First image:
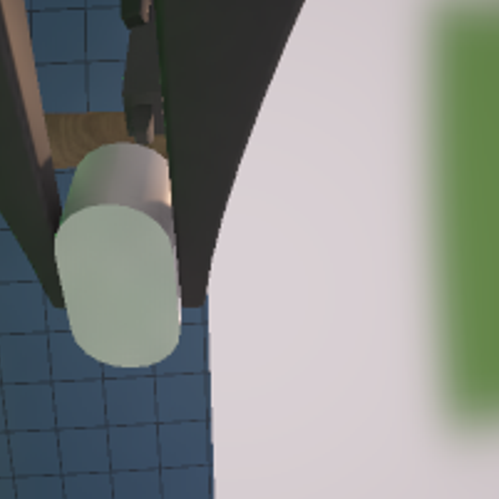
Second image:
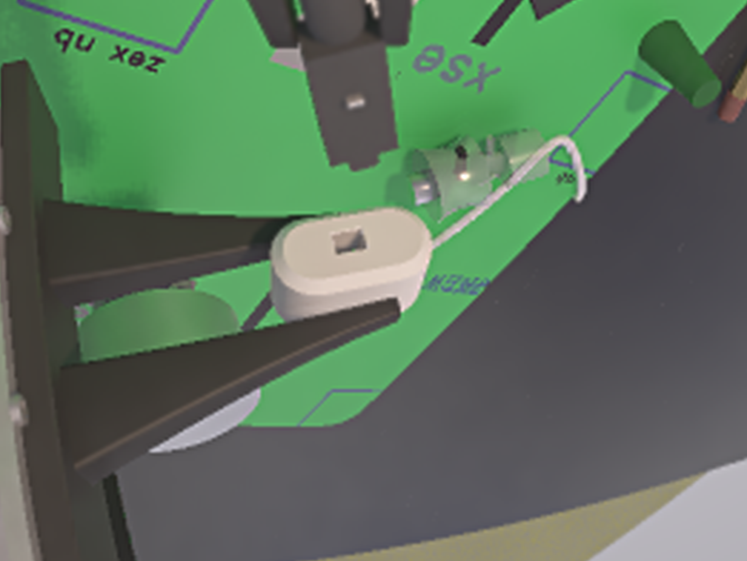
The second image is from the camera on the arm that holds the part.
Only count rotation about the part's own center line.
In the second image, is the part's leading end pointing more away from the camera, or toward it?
Away
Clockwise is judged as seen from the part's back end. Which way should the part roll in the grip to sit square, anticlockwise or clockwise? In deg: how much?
Clockwise, 18.1°
